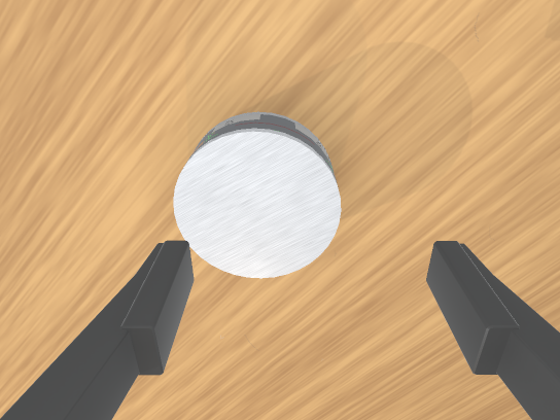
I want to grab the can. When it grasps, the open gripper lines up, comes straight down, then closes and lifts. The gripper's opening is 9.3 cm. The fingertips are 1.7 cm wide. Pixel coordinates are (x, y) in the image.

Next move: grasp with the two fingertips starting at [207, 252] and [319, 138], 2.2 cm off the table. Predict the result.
It's held firmly, and lifts cleanly.
